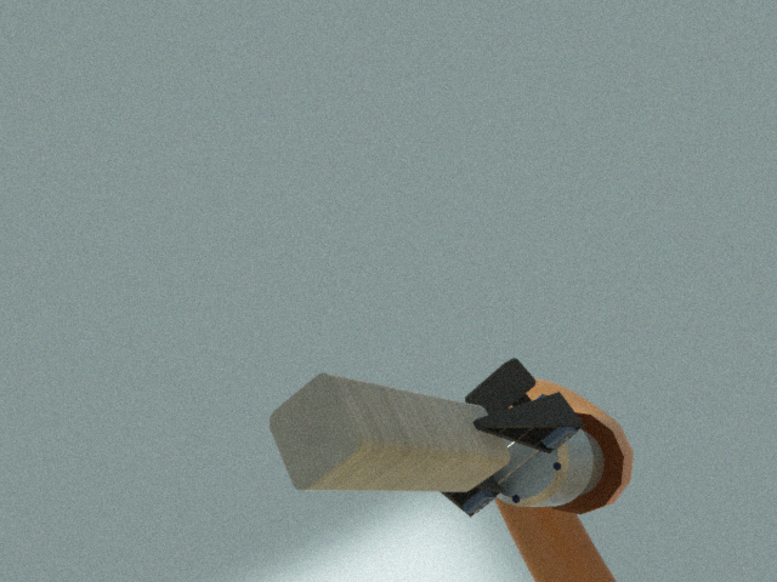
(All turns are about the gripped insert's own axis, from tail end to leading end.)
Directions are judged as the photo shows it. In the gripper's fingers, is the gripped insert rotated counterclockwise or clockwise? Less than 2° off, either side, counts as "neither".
clockwise

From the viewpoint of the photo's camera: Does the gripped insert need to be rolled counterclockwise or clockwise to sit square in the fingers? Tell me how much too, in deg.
counterclockwise, 4°

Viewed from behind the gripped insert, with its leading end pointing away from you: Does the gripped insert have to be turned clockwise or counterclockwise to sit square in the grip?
clockwise

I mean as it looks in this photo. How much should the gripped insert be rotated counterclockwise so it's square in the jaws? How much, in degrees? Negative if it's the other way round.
4
